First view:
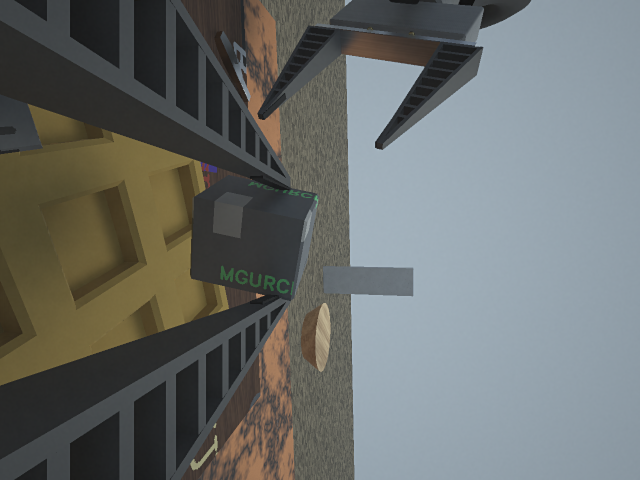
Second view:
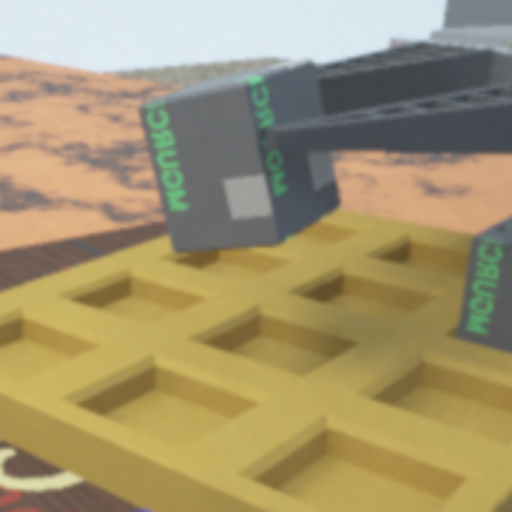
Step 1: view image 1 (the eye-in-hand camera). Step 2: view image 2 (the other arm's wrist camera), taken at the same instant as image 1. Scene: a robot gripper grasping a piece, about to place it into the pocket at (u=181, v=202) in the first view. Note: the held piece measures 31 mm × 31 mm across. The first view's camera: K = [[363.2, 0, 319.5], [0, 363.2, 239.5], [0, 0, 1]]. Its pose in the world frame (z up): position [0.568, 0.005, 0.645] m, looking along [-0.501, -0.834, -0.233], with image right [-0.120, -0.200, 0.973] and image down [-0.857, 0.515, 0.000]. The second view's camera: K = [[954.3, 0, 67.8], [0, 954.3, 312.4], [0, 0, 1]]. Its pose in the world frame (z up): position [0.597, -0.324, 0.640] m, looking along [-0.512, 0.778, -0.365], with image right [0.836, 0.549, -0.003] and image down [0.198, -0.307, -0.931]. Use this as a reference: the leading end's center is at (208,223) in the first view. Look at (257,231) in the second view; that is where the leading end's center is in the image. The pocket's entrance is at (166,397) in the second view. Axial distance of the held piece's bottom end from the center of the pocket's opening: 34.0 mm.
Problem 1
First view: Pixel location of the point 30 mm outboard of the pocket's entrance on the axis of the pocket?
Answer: (237,201)

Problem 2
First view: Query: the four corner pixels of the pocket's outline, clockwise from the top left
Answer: (151,176), (192,164), (204,224), (168,246)

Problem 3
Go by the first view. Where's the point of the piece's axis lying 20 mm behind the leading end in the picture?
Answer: (259,234)

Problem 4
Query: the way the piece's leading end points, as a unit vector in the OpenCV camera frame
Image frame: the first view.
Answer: [-0.98, -0.21, 0.04]

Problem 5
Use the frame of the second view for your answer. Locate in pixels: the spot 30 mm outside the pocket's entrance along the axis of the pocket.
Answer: (171,279)

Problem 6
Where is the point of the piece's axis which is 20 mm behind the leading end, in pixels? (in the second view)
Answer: (240,154)

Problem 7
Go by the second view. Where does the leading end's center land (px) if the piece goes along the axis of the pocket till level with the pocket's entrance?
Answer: (248,355)

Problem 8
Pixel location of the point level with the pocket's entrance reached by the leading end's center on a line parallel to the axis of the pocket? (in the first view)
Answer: (132,224)

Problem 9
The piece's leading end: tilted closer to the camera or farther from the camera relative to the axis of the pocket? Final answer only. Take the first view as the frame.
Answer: Closer

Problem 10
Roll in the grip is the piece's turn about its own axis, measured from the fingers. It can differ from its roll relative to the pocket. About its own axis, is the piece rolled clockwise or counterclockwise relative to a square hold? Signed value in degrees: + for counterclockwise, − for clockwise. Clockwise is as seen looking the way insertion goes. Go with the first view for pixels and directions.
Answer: 24

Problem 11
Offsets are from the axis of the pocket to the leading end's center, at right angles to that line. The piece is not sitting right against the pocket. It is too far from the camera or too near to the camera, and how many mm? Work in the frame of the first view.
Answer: Too near to the camera, by 33.4 mm.

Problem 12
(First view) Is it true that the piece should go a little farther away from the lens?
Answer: Yes

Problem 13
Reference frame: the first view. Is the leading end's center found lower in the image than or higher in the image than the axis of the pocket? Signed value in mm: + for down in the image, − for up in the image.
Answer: 8.9

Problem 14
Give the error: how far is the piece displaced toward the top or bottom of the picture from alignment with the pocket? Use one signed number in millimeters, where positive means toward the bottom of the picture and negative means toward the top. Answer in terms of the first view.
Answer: +8.9 mm

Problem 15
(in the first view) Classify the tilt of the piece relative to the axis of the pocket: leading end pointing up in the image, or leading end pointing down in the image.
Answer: Up

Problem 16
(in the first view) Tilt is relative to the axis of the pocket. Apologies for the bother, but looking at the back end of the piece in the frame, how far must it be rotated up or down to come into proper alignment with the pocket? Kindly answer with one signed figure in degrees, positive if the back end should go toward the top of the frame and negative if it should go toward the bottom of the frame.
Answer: +13°

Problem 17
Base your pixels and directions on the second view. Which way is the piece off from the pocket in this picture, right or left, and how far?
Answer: Right, 19.9 mm

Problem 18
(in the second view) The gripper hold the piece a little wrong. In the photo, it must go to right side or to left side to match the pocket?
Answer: Left side
